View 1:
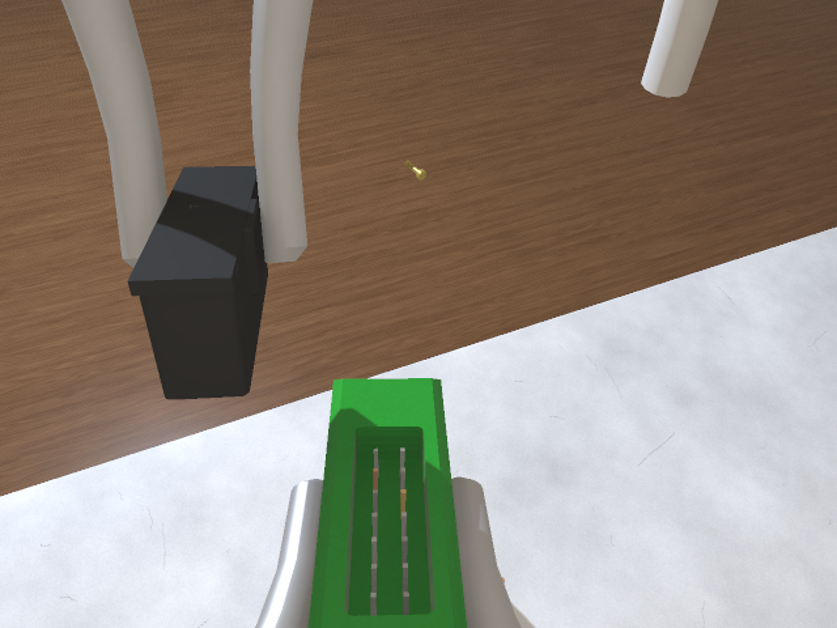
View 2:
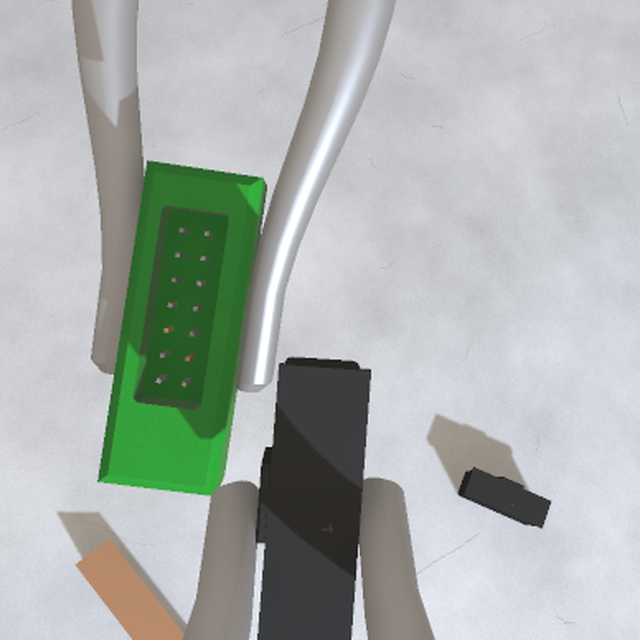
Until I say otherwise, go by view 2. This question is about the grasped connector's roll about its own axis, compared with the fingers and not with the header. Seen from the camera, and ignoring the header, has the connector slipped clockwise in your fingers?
Yes
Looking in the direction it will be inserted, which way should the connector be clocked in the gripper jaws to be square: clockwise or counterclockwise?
Counterclockwise
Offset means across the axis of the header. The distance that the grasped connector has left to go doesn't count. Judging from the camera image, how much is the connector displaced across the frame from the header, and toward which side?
21.8 mm toward the right
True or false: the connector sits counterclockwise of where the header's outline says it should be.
True.
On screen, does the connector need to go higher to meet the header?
Yes
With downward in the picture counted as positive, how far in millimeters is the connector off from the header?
+22.9 mm
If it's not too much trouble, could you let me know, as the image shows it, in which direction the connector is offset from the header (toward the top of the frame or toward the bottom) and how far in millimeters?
Toward the bottom of the frame, 22.9 mm
